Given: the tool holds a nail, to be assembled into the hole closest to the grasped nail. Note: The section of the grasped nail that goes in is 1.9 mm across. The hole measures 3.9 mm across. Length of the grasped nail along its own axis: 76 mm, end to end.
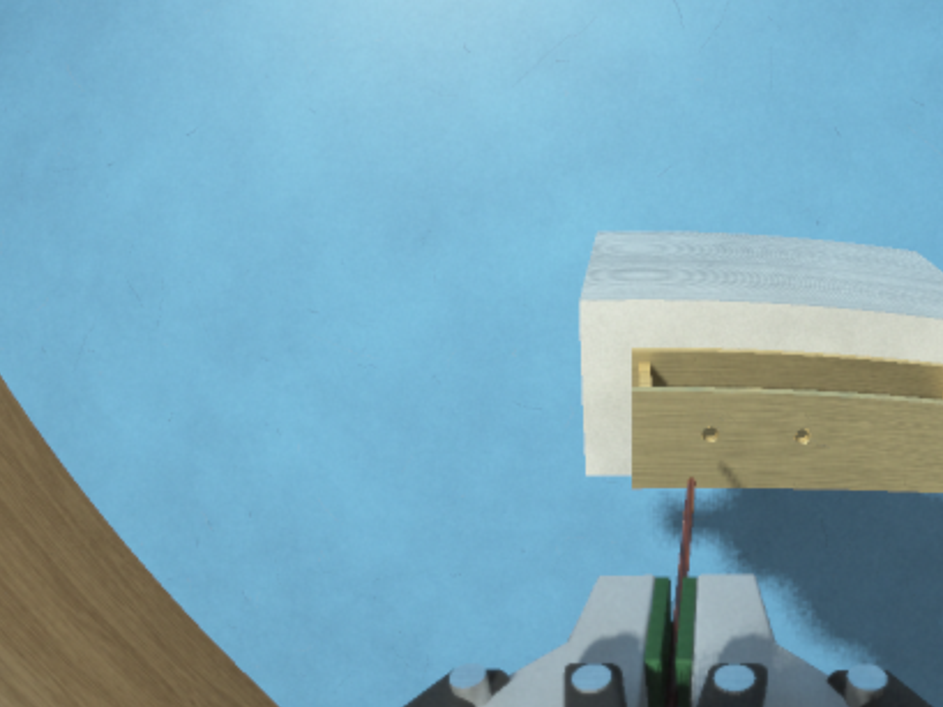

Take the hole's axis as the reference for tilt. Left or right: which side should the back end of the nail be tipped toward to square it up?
Right
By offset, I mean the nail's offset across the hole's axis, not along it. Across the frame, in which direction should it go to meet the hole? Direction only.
right
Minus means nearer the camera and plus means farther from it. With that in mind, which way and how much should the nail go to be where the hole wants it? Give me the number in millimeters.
+5.0 mm
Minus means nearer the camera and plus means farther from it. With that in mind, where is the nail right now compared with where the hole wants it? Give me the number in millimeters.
-5.0 mm
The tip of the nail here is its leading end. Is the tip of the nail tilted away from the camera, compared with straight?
Yes
